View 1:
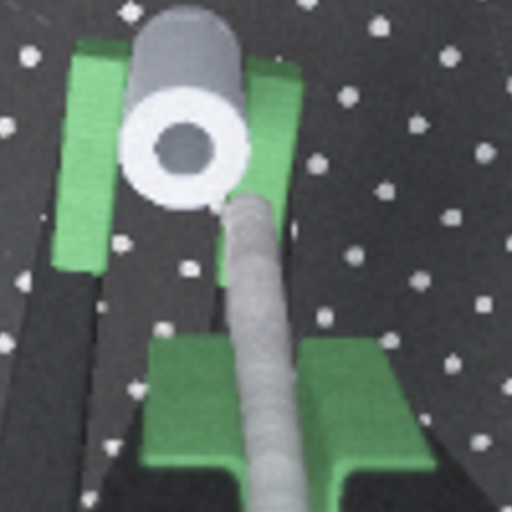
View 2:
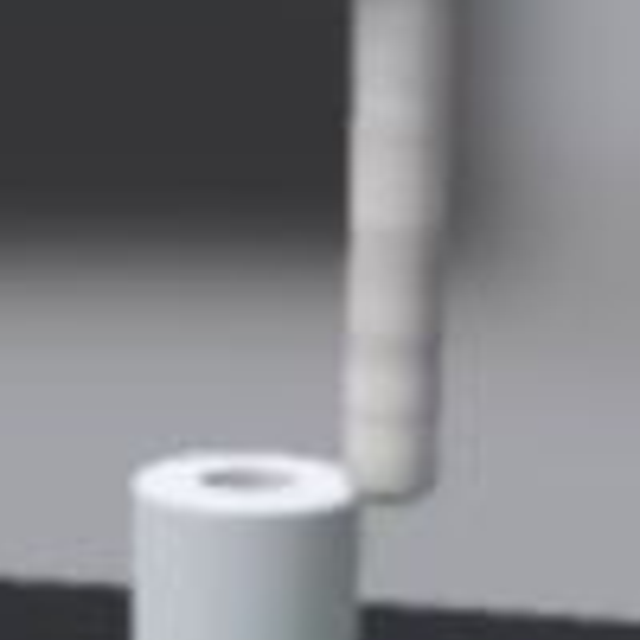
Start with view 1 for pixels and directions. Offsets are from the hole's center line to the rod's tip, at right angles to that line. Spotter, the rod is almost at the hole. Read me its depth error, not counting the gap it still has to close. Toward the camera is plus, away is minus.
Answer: -9.4 mm
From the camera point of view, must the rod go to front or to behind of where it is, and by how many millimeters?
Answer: To front, 9.4 mm
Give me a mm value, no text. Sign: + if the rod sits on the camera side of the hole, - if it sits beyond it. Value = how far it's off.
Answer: -9.4
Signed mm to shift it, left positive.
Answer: 8.4 mm
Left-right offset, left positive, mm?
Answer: -8.4 mm
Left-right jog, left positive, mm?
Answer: 8.4 mm
